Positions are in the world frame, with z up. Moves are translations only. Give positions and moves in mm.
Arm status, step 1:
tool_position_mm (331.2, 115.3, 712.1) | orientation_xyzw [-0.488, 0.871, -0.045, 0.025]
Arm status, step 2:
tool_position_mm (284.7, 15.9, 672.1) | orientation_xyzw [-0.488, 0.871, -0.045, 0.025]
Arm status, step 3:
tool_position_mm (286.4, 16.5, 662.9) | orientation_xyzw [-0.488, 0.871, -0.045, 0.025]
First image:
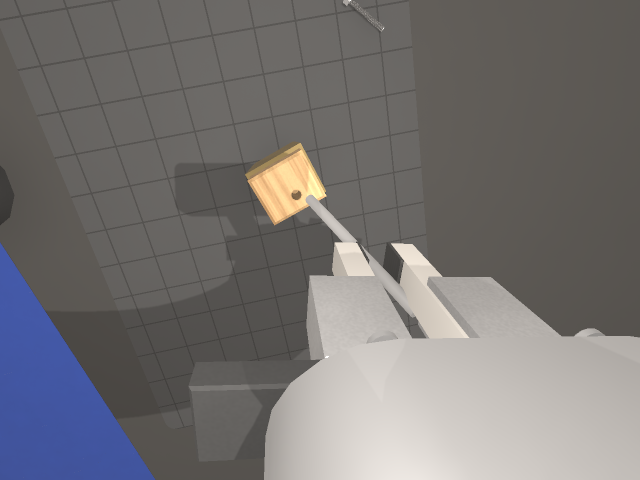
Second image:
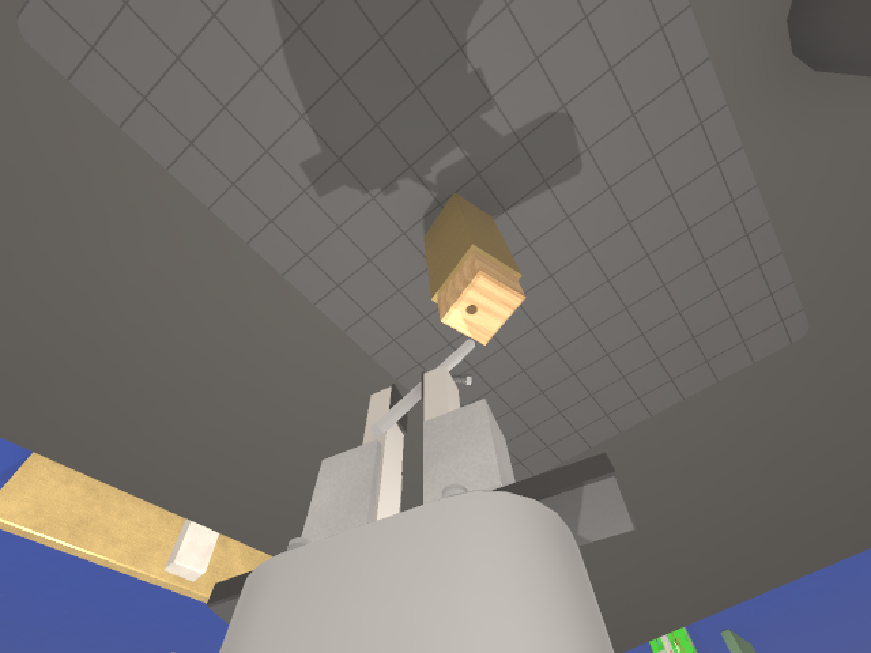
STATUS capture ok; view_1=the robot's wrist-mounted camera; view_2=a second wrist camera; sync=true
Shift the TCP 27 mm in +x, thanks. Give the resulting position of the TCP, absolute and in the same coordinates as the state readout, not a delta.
(313.4, 16.5, 662.9)
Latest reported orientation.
[-0.488, 0.871, -0.045, 0.025]
